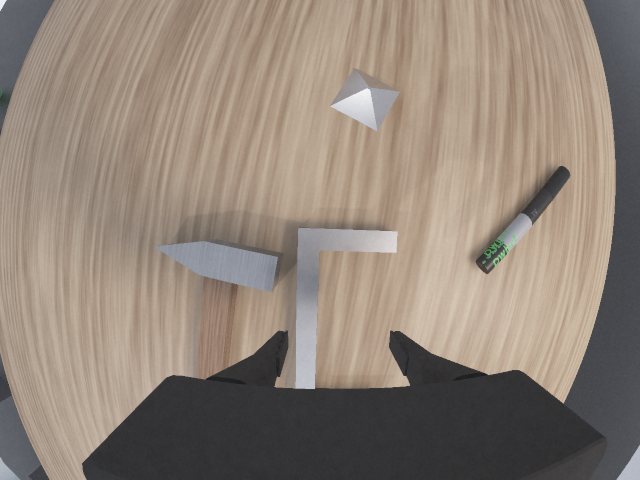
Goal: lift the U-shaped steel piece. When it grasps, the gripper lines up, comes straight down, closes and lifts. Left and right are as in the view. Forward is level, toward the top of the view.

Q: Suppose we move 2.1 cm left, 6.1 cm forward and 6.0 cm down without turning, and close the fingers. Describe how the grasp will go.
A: A finger hits the U-shaped steel piece on the way in.

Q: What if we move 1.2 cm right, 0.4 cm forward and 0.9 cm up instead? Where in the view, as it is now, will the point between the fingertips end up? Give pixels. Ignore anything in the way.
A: (362, 339)
